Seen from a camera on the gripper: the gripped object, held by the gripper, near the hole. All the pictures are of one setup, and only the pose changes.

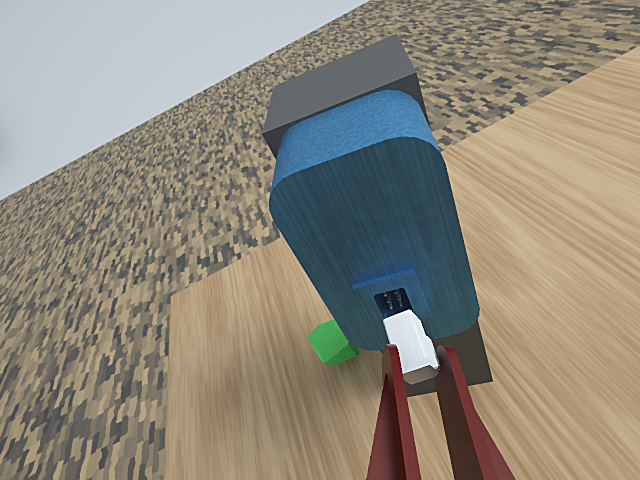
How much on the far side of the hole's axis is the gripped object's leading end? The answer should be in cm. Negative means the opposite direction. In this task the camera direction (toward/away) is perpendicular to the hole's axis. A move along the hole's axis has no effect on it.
0.6
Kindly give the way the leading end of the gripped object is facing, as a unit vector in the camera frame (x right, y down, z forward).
[-0.18, -0.79, 0.59]

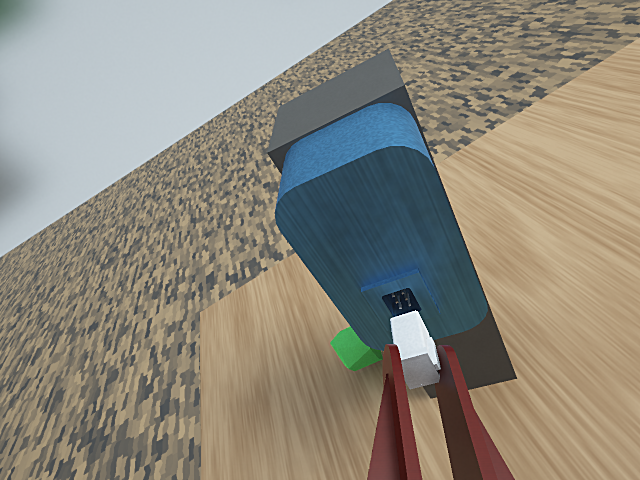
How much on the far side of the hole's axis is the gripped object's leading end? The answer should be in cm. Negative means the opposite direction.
0.5
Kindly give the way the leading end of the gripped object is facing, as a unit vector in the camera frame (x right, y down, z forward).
[0.04, -0.57, 0.82]
